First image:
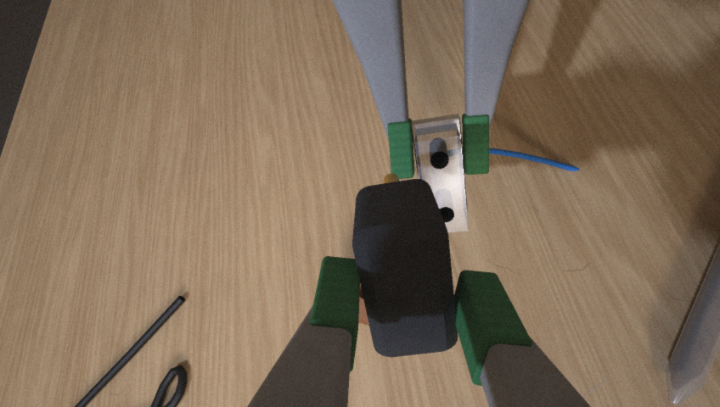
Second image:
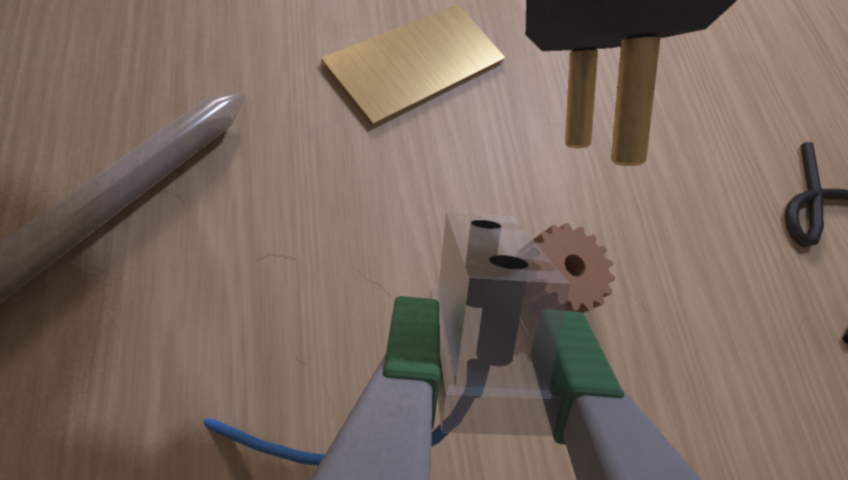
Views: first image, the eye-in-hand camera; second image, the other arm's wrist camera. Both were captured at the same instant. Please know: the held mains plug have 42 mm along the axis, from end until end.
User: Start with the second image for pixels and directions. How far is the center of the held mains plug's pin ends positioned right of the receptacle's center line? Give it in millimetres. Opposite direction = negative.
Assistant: 13.5
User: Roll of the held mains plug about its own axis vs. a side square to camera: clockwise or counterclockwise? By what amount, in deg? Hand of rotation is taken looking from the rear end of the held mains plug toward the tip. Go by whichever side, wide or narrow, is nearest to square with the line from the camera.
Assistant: 23 degrees counterclockwise
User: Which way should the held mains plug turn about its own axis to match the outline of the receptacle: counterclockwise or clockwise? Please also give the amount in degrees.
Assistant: 1 degree counterclockwise
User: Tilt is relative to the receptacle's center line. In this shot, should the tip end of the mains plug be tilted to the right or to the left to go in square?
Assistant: It should be tilted to the left.
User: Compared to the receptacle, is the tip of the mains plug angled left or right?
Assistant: Right.
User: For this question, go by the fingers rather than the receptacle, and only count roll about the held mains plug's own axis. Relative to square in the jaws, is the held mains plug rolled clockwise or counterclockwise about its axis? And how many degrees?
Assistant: 16 degrees counterclockwise
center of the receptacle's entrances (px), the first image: [442, 188]
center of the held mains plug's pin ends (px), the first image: [395, 210]
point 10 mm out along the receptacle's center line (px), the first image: [444, 201]
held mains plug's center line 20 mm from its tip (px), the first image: [400, 245]
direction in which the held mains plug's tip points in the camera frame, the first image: [0.02, -0.41, 0.91]
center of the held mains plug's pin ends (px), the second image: [599, 154]
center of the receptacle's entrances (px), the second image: [495, 240]
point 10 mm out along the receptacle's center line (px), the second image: [504, 181]
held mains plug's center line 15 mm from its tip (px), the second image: [608, 48]
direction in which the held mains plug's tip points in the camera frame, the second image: [0.04, 0.95, 0.32]
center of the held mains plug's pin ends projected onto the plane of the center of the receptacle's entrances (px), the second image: [580, 248]
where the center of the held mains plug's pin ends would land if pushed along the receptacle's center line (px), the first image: [398, 189]
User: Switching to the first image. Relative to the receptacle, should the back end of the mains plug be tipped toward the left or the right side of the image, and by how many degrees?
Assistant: Toward the left side, 7 degrees
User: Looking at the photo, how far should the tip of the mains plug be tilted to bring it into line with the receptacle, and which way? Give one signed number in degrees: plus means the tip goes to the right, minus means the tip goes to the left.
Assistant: 7°
